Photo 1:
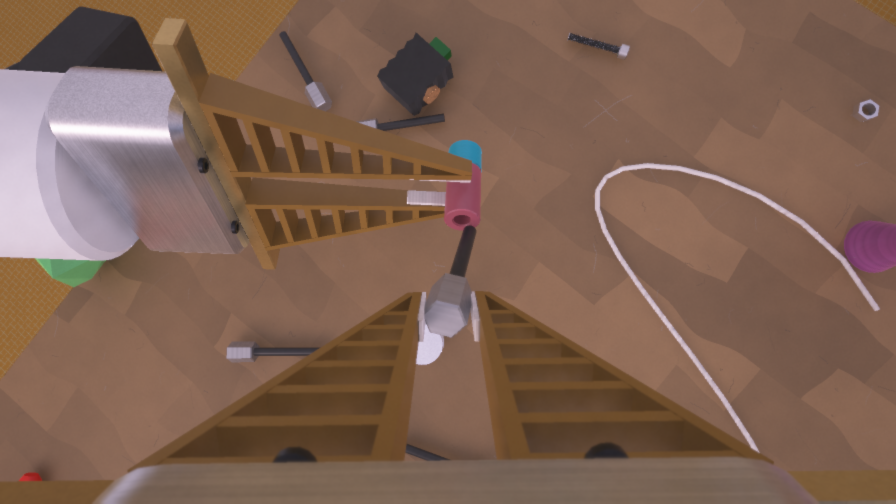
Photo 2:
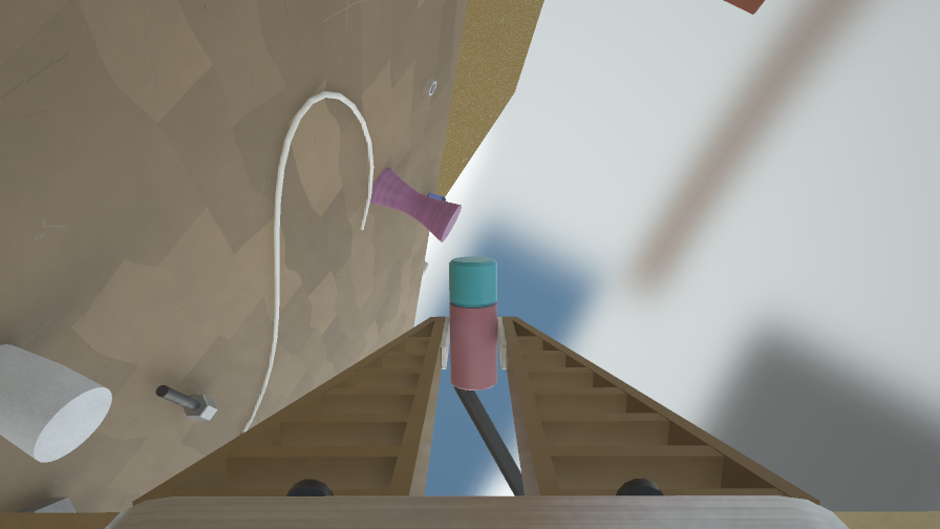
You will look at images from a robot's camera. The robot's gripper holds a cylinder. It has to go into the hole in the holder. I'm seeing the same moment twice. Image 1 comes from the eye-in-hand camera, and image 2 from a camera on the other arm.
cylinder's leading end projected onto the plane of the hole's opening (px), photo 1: (469, 227)
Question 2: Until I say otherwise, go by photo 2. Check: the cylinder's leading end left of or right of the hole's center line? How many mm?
left, 4 mm
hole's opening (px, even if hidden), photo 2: (474, 381)
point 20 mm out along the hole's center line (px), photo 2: (474, 450)
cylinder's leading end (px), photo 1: (469, 231)
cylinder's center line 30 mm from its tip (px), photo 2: (514, 477)
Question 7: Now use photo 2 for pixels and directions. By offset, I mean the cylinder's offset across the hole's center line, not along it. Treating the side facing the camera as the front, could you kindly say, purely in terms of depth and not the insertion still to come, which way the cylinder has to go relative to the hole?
Toward the front
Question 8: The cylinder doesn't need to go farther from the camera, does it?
No, it doesn't.
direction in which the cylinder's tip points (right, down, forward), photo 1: [0.16, -0.46, 0.88]
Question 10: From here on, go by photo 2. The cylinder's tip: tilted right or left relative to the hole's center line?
left
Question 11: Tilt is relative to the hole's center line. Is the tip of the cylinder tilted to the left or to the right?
The tip is tilted to the left.
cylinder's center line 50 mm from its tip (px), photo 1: (446, 310)
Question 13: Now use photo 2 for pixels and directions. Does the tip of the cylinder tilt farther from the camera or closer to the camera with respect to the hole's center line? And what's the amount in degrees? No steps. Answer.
farther, 11°
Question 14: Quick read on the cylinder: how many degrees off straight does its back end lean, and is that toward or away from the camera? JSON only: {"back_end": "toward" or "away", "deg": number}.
{"back_end": "toward", "deg": 11}
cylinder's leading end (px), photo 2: (460, 382)
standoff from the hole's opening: 2 mm
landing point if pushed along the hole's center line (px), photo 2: (460, 377)
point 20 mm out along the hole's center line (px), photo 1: (459, 270)
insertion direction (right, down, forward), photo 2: [-0.01, -0.99, -0.15]
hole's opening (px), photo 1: (462, 220)
